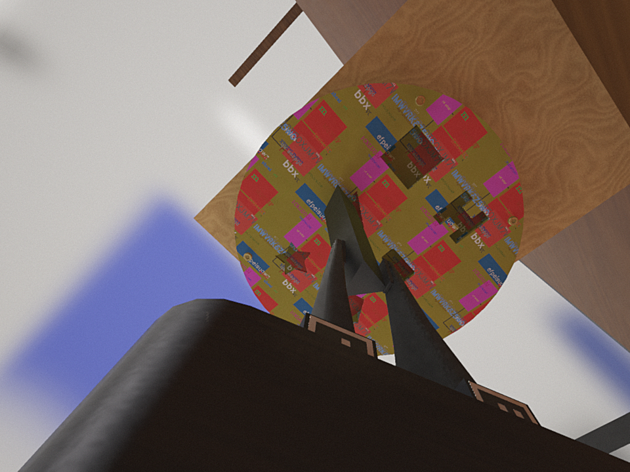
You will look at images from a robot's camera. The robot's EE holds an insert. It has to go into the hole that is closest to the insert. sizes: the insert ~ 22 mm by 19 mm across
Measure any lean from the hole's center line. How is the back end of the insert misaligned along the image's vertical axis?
Tilted down

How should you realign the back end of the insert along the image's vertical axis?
Tilt it up

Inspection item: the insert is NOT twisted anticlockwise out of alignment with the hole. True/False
False

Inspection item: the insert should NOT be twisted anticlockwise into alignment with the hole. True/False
True

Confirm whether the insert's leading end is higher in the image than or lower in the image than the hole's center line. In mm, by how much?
Higher, 8.2 mm

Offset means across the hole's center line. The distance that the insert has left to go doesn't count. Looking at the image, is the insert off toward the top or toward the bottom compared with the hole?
It's off toward the top of the image.

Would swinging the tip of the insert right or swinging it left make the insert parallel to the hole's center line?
Right

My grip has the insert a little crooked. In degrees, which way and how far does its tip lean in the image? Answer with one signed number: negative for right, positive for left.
6.5°
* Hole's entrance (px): (349, 212)
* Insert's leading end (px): (339, 201)
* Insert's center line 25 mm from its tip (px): (344, 218)
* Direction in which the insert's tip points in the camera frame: [-0.07, -0.51, 0.85]
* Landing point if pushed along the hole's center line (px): (338, 200)
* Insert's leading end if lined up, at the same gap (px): (349, 213)
